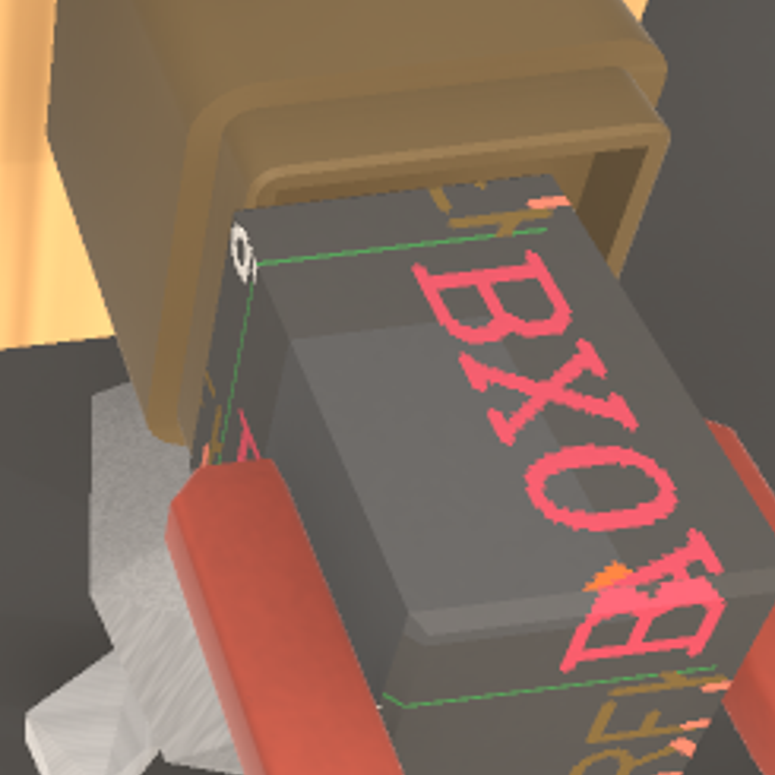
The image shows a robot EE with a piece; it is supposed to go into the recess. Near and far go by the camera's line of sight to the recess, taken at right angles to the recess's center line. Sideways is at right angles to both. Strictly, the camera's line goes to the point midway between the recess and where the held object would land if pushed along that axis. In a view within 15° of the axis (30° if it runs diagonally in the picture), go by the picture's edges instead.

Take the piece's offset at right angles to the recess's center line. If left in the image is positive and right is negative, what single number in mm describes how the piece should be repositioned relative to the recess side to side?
-3 mm
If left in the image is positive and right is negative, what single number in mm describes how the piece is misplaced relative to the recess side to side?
+3 mm
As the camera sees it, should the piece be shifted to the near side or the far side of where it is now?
the far side
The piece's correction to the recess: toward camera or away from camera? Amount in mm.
Away from camera, 4 mm.
